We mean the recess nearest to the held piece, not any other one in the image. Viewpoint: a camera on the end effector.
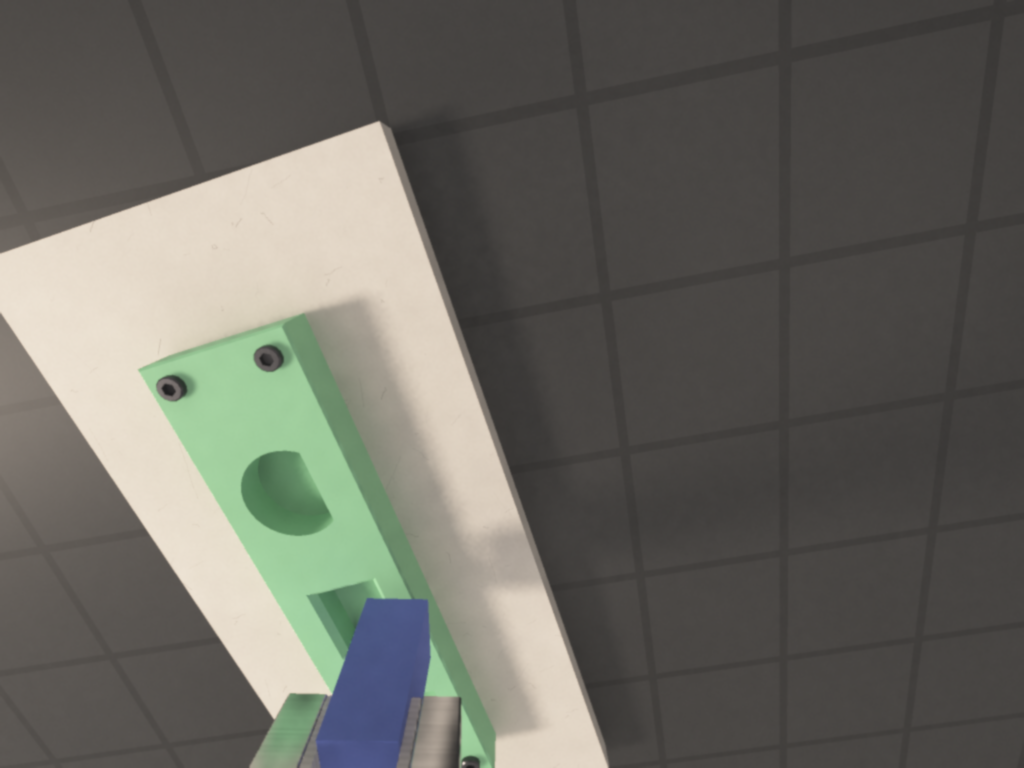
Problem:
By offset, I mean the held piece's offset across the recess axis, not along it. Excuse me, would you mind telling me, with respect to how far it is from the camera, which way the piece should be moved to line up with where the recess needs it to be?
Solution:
Farther from the camera
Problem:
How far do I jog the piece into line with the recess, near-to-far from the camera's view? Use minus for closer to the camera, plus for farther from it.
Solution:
+8 mm
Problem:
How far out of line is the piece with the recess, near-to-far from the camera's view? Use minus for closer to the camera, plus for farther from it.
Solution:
-8 mm
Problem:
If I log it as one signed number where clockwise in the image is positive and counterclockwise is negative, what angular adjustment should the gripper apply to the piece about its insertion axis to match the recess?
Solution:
-18°
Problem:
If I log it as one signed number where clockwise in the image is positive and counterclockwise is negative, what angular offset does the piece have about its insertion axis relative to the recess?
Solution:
18°
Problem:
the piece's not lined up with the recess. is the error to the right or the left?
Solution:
to the right
